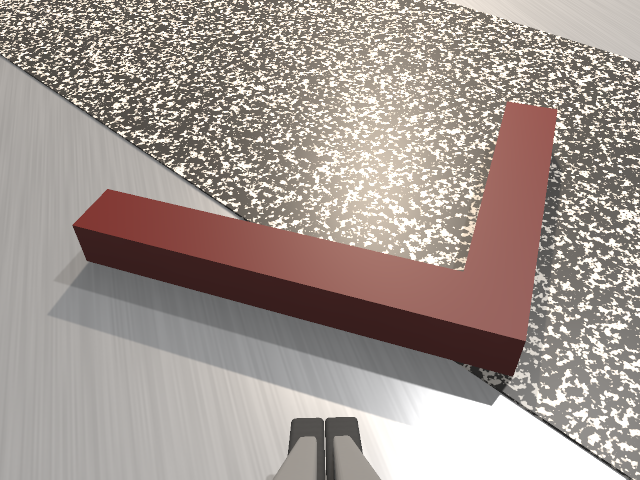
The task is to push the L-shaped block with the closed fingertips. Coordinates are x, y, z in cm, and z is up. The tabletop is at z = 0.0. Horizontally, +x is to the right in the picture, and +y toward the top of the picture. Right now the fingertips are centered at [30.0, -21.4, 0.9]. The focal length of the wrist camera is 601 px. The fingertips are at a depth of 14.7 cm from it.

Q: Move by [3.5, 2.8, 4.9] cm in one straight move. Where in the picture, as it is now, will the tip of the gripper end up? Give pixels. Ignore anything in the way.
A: [479, 211]

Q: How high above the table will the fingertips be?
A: 5.8 cm

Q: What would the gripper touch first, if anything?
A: Nothing

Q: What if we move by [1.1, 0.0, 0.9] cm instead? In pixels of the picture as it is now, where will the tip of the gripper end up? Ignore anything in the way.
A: [370, 420]

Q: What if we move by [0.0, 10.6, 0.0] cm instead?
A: [323, 175]
